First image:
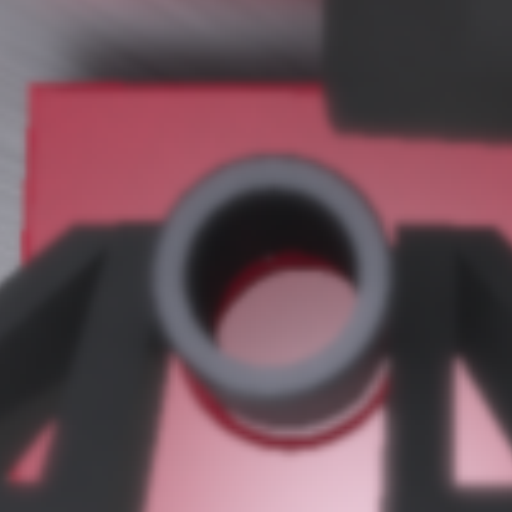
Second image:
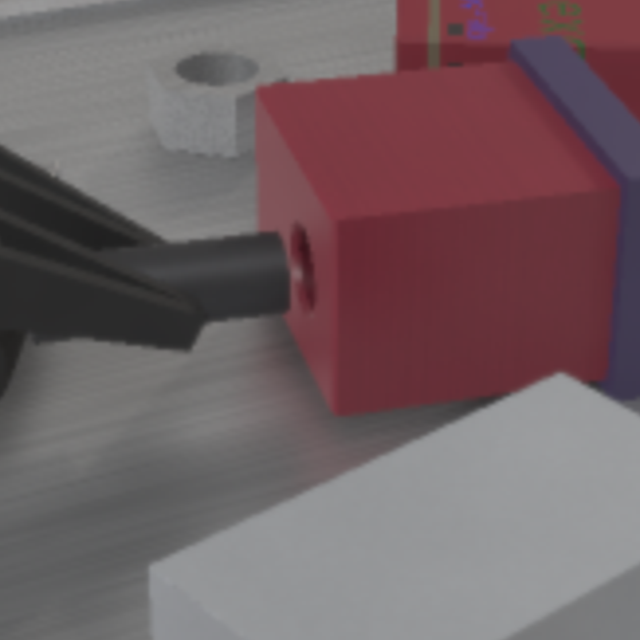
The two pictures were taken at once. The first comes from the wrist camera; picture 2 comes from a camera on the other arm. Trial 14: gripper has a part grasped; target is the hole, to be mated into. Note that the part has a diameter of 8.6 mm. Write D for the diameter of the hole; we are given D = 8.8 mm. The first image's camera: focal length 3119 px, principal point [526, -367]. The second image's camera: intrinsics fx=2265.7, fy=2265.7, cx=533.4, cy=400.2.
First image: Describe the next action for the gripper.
It's lined up and straight, so guide it straight in.
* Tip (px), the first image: [290, 327]
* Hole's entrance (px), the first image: [292, 331]
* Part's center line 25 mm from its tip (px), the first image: [272, 277]
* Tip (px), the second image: [281, 272]
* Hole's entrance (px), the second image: [303, 269]
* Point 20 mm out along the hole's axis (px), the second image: [109, 292]
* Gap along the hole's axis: 2.3 mm
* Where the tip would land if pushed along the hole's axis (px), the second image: [303, 269]
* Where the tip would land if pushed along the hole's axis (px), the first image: [291, 331]
